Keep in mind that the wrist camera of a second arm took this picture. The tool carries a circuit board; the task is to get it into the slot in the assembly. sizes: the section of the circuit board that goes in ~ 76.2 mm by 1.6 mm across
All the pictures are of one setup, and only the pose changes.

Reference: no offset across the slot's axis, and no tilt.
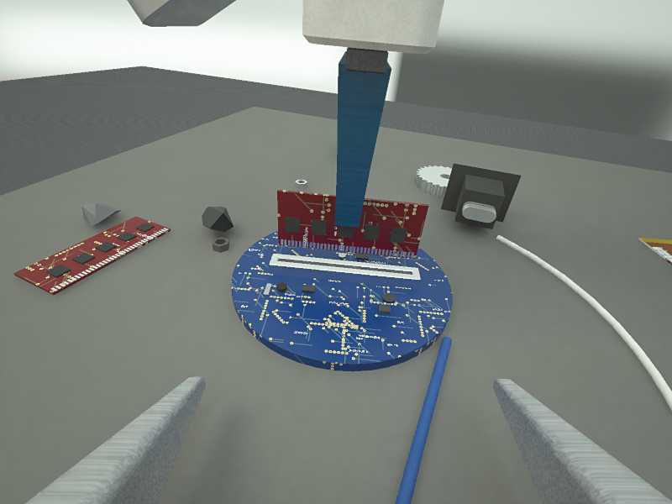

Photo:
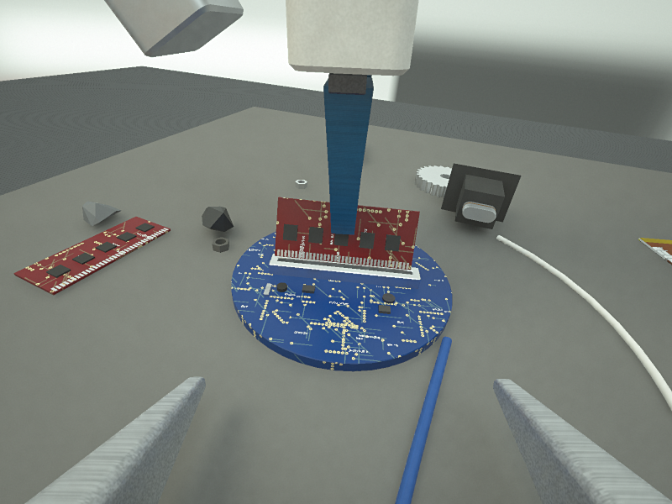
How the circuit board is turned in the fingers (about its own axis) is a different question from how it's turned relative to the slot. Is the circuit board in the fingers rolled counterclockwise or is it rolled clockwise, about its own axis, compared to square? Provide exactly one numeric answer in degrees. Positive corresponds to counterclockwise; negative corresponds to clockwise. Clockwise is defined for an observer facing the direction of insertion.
0.0

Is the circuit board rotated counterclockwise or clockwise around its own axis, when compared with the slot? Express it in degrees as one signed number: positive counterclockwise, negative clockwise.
0.0
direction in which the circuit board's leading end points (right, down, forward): [-0.10, 0.97, 0.23]

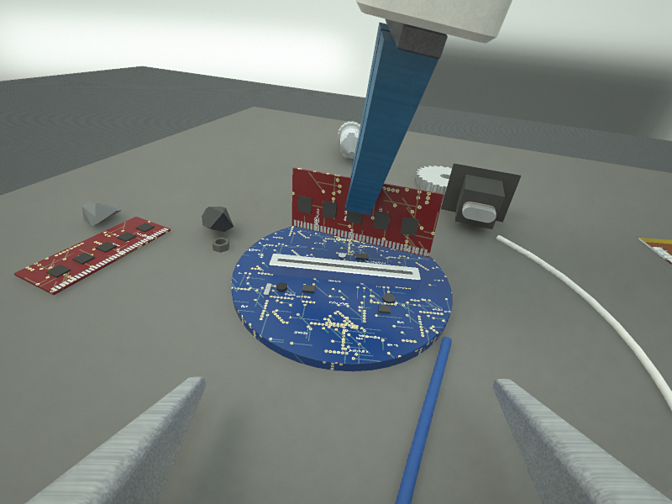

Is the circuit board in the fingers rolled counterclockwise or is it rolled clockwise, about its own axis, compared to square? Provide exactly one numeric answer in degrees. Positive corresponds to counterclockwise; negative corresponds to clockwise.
-17.4

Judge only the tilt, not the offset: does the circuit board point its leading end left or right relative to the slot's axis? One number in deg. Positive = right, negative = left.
0.7

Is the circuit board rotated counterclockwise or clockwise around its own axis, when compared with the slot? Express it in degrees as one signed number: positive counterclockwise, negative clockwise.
-17.7
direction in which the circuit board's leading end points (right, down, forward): [-0.07, 0.88, 0.47]

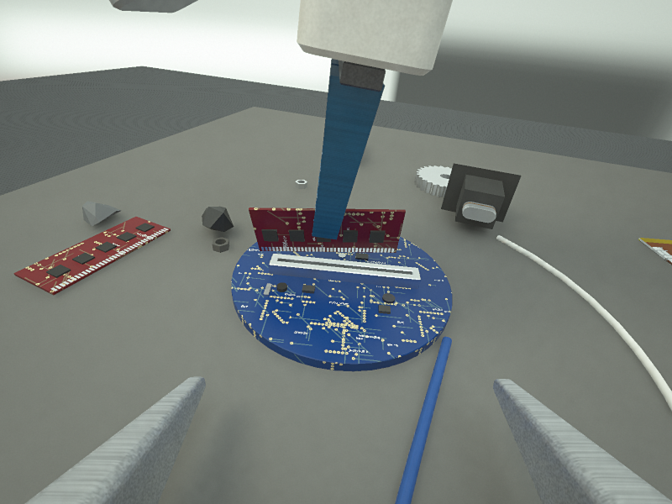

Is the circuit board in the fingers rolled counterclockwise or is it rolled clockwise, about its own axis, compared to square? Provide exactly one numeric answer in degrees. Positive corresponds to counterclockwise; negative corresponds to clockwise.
-0.6

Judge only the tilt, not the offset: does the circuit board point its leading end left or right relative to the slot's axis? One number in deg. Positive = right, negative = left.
2.8

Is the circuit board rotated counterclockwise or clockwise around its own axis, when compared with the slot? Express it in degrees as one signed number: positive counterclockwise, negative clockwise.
3.9
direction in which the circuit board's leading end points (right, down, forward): [-0.01, 0.61, 0.79]

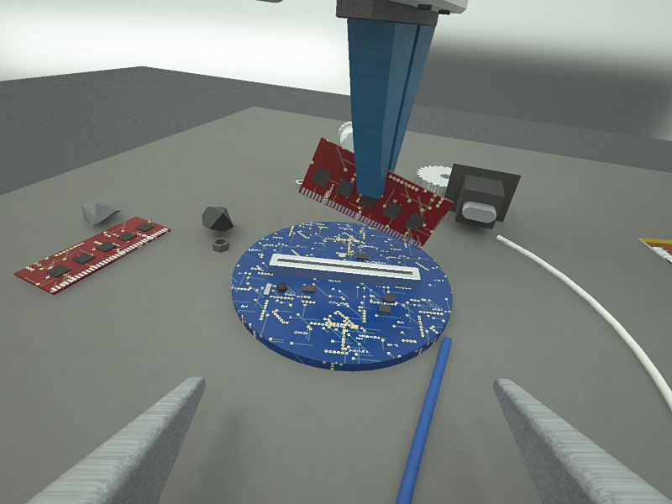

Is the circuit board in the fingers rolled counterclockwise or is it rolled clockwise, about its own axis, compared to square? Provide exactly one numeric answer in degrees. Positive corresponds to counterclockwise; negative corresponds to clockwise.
17.0

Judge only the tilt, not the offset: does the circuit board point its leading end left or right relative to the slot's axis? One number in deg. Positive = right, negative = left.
-19.7

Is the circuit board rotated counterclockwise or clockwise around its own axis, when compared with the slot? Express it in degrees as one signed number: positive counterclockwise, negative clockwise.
-4.1
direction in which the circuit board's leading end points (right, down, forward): [-0.41, 0.74, 0.53]

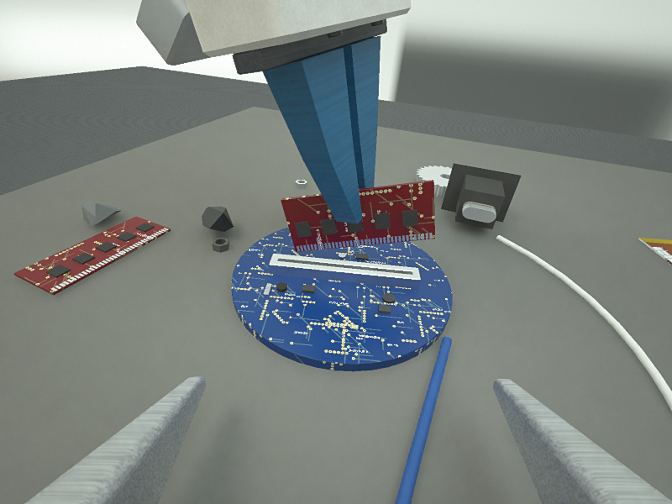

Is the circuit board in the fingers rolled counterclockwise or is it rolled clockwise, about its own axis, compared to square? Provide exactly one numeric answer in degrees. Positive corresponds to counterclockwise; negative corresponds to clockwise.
24.9

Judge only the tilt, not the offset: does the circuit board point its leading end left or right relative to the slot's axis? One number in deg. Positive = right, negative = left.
14.3

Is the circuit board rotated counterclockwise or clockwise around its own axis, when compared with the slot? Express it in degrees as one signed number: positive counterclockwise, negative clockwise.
-1.6
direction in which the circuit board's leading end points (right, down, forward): [0.17, 0.82, 0.55]

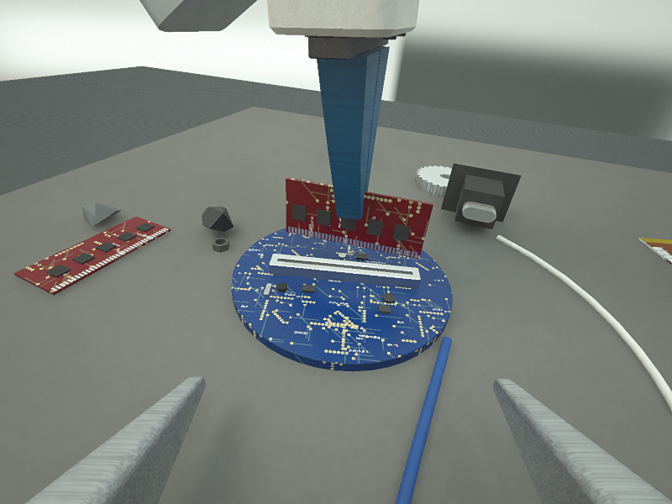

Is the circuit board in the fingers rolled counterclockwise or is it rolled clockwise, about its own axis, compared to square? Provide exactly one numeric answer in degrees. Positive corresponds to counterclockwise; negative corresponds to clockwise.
0.0

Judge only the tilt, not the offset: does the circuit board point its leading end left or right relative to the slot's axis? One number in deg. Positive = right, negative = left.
0.0

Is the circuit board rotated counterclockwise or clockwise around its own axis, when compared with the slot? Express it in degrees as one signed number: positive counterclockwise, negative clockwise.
-11.1
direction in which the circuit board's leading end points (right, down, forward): [-0.08, 0.83, 0.56]
